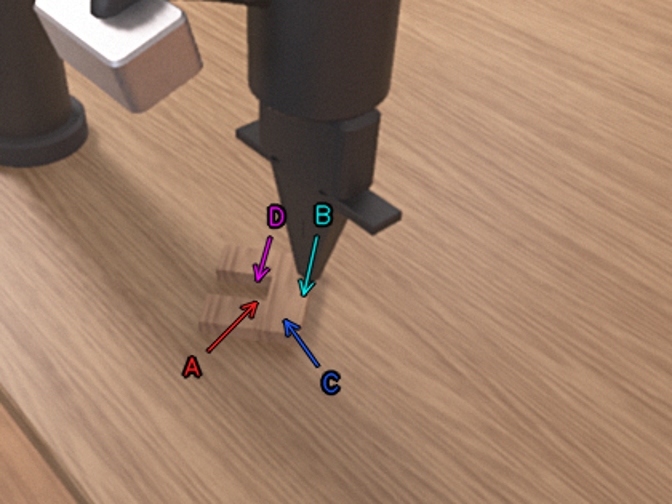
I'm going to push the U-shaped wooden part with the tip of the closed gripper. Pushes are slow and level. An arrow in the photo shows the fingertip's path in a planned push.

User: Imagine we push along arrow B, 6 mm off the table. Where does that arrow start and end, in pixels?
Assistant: From [316, 236] to [303, 294]

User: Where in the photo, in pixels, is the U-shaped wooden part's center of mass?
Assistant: [264, 293]

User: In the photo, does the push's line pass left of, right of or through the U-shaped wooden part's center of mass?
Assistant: Right of it

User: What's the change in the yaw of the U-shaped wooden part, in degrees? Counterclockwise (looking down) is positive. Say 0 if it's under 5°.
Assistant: -31
